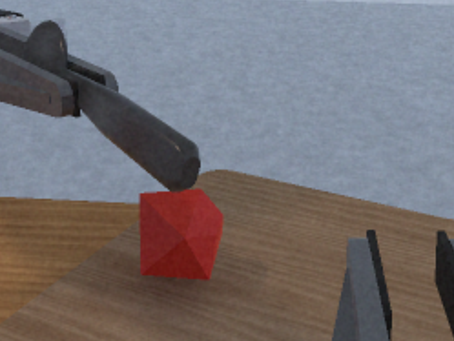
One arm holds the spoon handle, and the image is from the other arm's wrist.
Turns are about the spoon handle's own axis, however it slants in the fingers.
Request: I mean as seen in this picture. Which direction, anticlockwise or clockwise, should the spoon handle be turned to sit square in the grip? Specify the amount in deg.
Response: 20° anticlockwise
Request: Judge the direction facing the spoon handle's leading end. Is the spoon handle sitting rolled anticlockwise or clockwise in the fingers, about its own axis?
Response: clockwise
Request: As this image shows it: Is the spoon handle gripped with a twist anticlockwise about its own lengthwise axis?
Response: no
